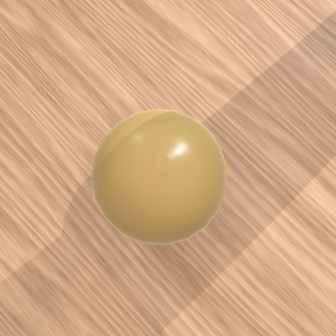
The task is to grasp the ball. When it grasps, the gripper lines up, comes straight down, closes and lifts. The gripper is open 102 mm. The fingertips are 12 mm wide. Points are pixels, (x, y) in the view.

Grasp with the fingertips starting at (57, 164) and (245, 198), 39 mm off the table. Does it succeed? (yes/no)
yes
